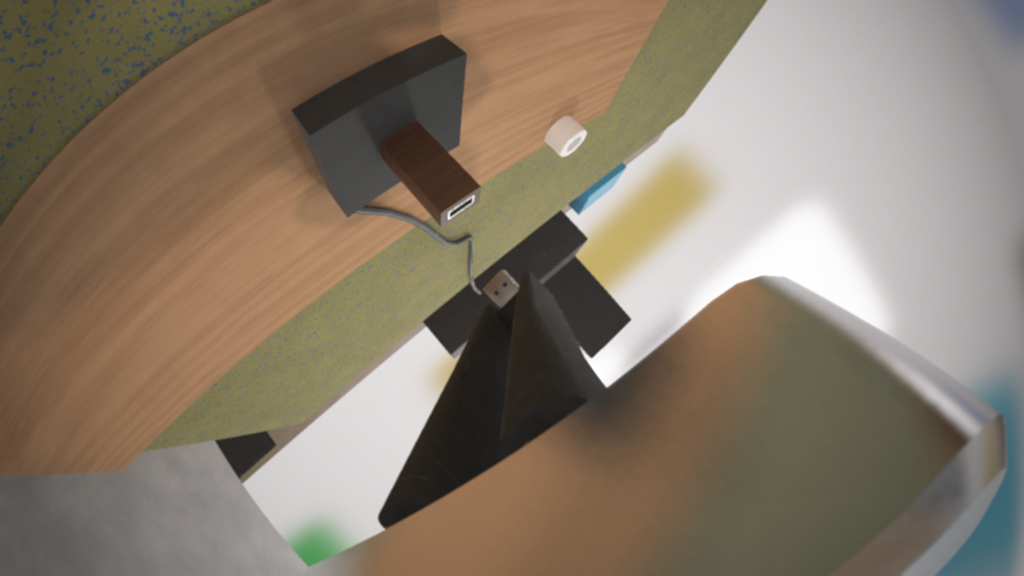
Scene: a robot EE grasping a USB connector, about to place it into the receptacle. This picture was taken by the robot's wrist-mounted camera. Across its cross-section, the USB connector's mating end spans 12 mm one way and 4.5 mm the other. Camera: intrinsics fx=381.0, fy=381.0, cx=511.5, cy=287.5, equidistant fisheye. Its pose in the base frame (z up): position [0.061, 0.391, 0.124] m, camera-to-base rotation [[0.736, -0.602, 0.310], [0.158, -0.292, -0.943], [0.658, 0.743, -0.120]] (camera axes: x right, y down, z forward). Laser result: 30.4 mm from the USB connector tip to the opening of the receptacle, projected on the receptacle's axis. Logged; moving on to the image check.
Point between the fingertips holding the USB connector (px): (518, 302)
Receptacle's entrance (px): (461, 207)

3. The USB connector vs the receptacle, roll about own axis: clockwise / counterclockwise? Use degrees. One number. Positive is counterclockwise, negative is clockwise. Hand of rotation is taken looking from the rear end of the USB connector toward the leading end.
31

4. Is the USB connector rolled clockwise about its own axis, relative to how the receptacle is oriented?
No
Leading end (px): (493, 279)

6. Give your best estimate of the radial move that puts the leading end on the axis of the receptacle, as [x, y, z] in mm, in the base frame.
[5.9, 13.9, 0.0]
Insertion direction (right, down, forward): [-0.66, -0.74, 0.12]

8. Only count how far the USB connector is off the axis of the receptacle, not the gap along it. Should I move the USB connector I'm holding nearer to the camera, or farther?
I should move it nearer.

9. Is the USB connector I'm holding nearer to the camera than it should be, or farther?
It's farther than it should be.
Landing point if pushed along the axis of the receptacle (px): (449, 229)

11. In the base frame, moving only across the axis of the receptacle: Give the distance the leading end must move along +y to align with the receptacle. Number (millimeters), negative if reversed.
13.9

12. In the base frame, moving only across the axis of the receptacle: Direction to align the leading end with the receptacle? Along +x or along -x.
+x
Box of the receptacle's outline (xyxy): [449, 196, 472, 218]

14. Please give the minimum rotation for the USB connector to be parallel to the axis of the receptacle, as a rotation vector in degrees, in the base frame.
[3, 0, 0]
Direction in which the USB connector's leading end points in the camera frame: [-0.67, -0.73, 0.17]
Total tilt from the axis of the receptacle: 3 degrees
